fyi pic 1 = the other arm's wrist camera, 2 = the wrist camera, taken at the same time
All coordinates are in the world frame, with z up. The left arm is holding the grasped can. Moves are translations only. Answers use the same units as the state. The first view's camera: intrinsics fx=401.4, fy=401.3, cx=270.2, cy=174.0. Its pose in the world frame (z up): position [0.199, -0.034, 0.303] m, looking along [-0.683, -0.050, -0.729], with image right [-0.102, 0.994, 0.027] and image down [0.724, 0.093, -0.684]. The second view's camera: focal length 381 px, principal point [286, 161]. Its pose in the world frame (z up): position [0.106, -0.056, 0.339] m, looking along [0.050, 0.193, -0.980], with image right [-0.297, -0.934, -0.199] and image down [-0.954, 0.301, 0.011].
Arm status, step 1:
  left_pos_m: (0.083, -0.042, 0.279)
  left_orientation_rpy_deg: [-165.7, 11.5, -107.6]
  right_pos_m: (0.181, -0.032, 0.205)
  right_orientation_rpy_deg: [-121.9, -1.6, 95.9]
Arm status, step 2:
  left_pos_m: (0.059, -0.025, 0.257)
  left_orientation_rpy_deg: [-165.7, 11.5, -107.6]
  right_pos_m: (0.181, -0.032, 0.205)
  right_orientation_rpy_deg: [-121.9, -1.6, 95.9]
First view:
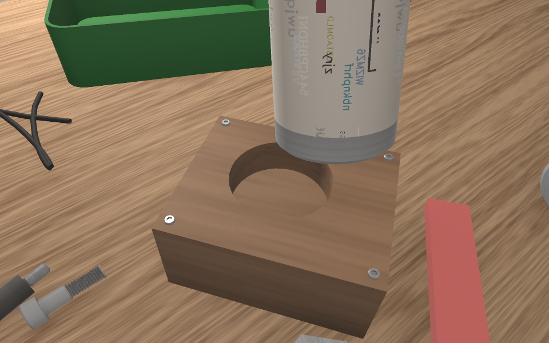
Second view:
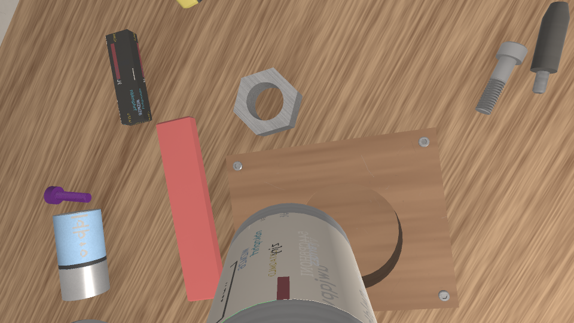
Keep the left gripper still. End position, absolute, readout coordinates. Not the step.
(0.059, -0.025, 0.257)

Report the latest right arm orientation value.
[-121.9, -1.6, 95.9]

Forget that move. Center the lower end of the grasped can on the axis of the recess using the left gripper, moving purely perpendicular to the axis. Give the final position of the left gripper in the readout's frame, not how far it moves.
(0.056, -0.045, 0.257)
